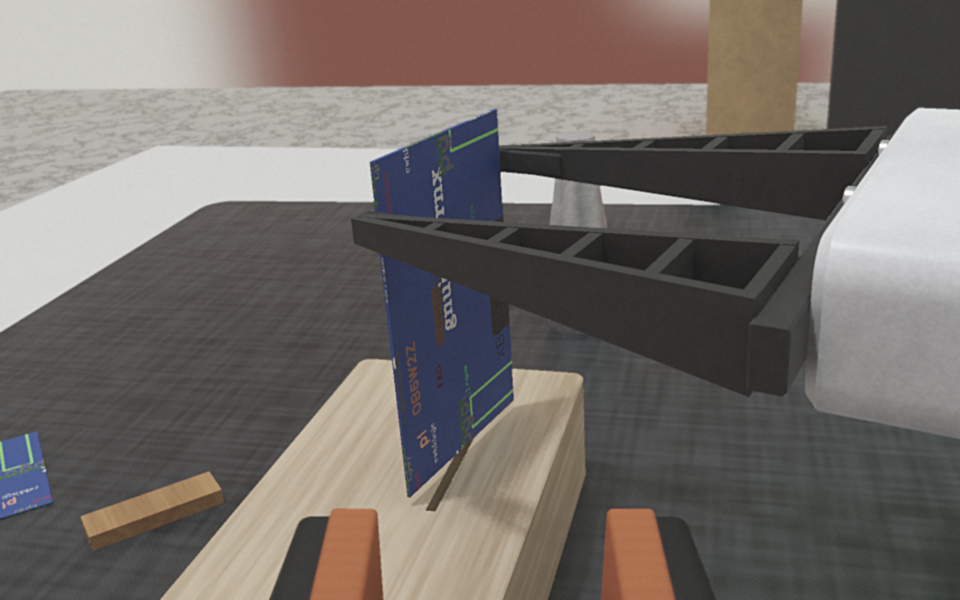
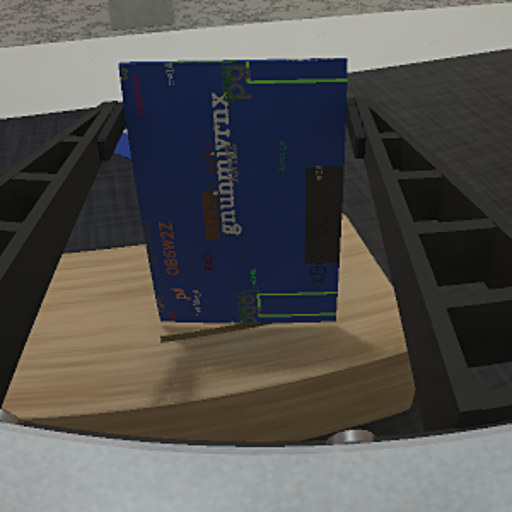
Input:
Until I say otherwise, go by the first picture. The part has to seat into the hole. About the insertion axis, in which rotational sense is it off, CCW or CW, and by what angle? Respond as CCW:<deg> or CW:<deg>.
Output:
CW:15

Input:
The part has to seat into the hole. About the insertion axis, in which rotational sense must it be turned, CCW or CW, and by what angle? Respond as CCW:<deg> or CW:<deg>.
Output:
CCW:15

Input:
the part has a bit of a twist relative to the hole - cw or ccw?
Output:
cw

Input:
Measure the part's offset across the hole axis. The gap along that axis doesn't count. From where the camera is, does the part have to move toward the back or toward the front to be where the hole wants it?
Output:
back

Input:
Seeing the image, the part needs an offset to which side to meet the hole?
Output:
The left
